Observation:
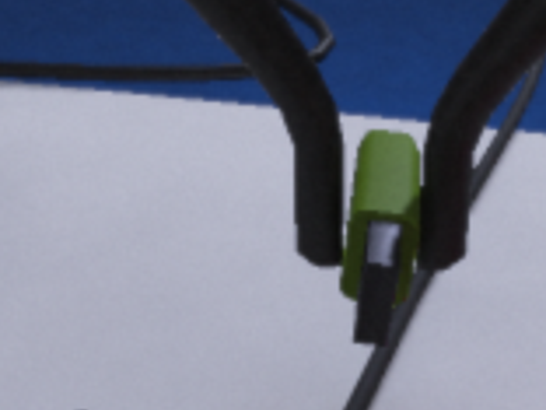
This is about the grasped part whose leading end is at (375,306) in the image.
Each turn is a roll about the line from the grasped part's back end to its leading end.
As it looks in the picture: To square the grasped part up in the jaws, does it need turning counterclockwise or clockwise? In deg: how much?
6.6° counterclockwise
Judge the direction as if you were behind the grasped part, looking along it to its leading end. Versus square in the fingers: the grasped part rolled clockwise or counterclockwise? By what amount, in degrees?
6.6° counterclockwise
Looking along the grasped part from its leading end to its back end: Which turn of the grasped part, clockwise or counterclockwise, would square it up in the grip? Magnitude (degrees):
6.6° counterclockwise
